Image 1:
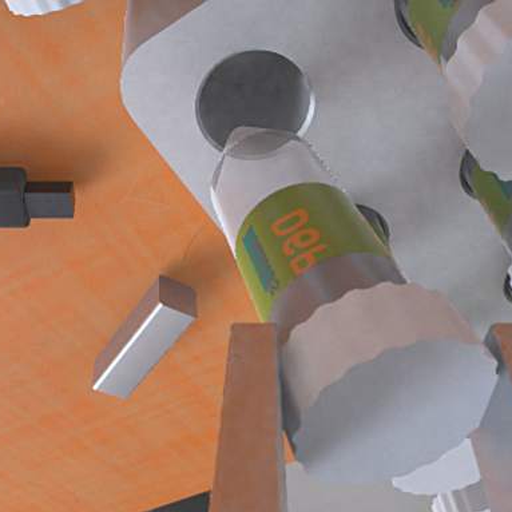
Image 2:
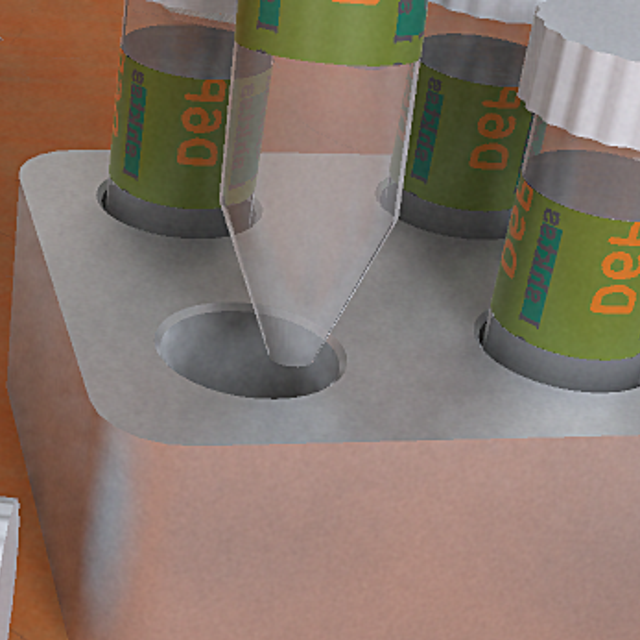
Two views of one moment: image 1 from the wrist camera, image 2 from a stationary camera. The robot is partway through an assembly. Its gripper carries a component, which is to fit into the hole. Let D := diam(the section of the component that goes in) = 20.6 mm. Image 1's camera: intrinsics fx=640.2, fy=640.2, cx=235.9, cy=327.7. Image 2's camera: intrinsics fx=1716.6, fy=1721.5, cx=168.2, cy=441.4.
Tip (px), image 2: (291, 359)
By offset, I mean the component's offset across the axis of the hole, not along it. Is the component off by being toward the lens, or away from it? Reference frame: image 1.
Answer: Away from the lens, 5.0 mm.
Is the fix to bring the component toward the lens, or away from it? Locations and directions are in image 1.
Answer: Toward the lens, 5.0 mm.
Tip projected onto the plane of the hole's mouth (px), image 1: (240, 134)
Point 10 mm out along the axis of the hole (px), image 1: (261, 134)
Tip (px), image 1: (241, 138)
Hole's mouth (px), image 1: (255, 107)
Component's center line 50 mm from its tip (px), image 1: (326, 292)
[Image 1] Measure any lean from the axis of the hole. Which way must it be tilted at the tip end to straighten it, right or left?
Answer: right
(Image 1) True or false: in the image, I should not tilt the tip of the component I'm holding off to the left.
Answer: True
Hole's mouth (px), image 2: (250, 348)
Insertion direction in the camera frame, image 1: [-0.09, -0.73, 0.68]
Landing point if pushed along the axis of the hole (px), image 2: (289, 370)
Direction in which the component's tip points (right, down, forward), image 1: [-0.24, -0.66, 0.72]
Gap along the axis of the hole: 1.6 mm
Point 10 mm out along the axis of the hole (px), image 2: (261, 274)
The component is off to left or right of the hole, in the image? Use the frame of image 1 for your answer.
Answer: Left
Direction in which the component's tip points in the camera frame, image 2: [-0.08, 0.92, 0.38]
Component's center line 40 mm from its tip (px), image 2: (330, 16)
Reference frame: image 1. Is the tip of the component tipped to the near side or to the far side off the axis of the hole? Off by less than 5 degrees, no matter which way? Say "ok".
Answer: ok
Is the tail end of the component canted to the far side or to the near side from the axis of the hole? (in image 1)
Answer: Near side
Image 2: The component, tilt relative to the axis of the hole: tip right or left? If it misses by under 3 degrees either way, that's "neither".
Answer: neither
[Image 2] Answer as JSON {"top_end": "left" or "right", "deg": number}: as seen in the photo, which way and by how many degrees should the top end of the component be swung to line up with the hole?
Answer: {"top_end": "right", "deg": 2.4}
